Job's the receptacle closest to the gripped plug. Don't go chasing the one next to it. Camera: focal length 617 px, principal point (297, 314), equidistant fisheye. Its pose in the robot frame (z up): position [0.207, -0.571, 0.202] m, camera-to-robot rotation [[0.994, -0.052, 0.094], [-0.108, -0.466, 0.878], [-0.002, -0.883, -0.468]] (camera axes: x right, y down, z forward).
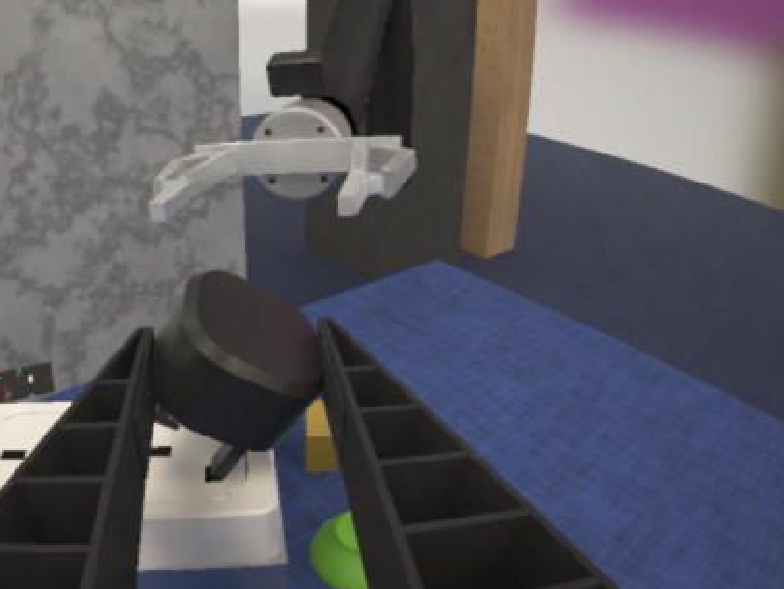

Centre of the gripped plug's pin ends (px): (187, 431)
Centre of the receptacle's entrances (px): (181, 450)
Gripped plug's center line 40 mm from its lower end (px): (255, 330)
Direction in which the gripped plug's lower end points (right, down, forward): [-0.52, 0.73, 0.43]
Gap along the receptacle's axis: 10 mm
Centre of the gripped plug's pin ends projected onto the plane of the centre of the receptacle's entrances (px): (191, 456)
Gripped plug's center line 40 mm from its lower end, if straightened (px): (173, 306)

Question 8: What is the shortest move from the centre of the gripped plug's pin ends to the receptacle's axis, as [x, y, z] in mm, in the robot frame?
[-3.0, 2.9, 0.0]

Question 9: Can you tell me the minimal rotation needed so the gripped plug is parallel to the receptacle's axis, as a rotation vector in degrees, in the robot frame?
[-6, -31, 0]

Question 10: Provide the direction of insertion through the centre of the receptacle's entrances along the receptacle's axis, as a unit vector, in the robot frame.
[0.00, 0.00, -1.00]

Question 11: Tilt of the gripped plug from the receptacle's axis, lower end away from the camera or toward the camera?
Away

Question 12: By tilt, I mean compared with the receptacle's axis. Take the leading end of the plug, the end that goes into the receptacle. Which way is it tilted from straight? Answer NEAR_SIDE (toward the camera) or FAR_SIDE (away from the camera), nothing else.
FAR_SIDE

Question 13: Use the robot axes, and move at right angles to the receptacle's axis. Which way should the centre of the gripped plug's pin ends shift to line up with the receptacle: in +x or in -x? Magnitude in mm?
-x, 3 mm

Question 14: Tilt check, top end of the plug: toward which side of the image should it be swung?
Left

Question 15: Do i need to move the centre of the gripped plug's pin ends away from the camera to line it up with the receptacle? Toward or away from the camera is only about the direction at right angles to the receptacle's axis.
Yes

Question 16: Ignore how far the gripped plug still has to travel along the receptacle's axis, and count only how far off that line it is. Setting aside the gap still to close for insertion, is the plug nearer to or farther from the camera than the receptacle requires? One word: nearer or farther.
nearer
